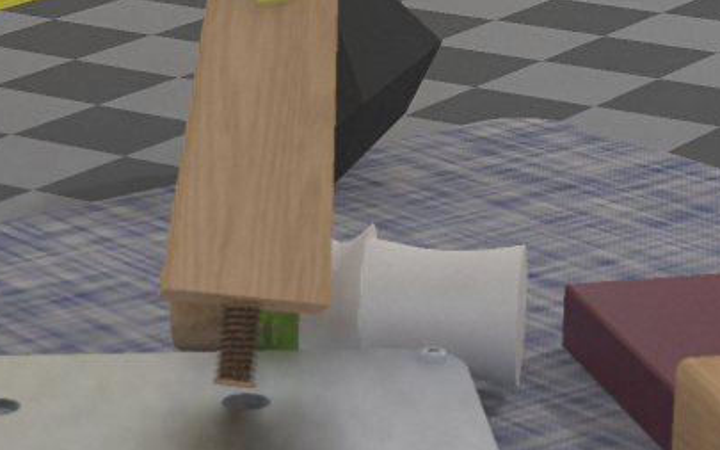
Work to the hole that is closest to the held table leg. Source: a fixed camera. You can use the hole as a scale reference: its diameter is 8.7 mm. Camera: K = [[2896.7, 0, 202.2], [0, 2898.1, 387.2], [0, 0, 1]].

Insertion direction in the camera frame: [0.01, 0.94, 0.34]

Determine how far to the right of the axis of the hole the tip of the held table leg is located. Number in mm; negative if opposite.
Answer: -2.0

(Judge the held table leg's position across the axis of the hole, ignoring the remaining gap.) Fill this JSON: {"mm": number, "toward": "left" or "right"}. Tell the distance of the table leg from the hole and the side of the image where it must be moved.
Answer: {"mm": 2.0, "toward": "right"}
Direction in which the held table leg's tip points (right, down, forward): [-0.10, 0.99, -0.04]

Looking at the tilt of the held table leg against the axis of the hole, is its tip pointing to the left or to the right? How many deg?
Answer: Left, 6°

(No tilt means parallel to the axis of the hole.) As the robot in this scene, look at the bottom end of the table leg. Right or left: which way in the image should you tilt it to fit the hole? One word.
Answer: right

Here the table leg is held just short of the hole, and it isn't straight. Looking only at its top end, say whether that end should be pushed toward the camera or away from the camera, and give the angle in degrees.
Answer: Toward the camera, 22°

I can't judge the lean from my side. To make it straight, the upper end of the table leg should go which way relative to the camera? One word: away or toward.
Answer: toward
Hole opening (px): (245, 401)
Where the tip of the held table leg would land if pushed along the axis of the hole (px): (234, 401)
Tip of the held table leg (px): (234, 385)
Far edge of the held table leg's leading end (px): (233, 386)
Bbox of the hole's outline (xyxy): [221, 393, 270, 410]
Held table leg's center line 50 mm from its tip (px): (261, 102)
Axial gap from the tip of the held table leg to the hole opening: 2.9 mm
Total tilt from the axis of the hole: 23°
